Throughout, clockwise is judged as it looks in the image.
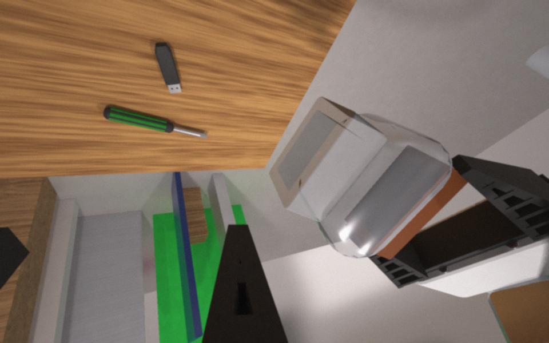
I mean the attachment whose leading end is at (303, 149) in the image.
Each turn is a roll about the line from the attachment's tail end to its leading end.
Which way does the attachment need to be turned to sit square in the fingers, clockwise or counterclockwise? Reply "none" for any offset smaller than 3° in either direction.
clockwise
